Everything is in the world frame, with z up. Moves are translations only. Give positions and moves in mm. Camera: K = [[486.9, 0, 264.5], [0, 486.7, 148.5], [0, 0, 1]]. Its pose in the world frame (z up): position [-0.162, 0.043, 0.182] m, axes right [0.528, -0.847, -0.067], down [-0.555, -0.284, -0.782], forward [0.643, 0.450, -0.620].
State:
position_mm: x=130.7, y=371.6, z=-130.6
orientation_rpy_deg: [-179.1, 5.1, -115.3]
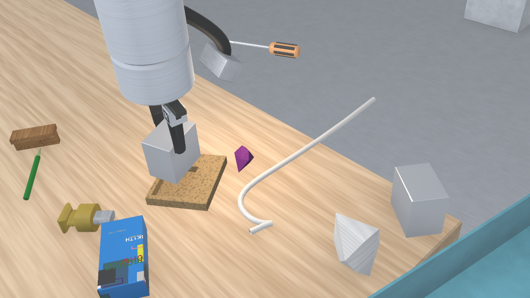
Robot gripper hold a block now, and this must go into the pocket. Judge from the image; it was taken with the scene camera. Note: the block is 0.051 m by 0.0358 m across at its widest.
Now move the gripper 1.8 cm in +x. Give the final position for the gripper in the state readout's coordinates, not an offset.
x=148.7, y=371.6, z=-130.6

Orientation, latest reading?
[-179.1, 5.1, -115.3]
